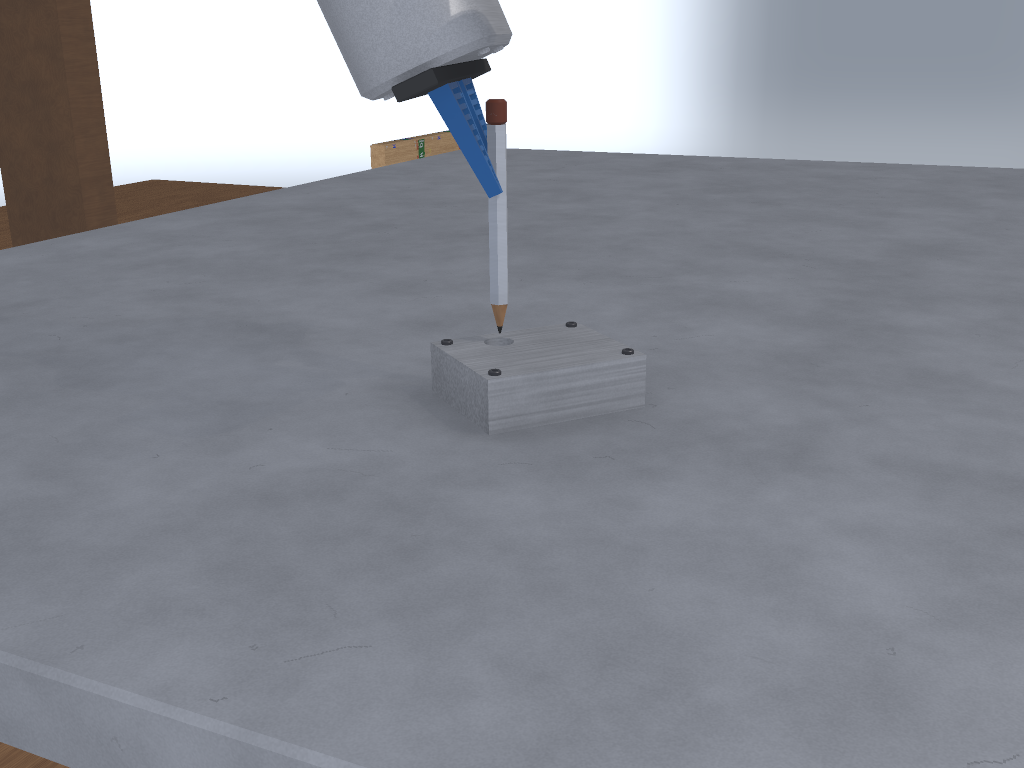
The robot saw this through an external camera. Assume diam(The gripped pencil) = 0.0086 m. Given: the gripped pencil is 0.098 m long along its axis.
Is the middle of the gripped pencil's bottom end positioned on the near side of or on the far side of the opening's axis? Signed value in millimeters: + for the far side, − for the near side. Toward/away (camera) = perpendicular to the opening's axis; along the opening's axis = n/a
0.6
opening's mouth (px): (499, 341)
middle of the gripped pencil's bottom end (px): (499, 333)
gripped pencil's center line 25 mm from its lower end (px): (499, 276)
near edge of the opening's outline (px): (499, 346)
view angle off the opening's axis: 74°
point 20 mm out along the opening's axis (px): (498, 296)
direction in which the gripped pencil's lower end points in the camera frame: [0.01, 0.95, 0.31]
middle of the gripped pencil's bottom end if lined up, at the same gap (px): (498, 333)
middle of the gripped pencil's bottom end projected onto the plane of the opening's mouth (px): (500, 341)
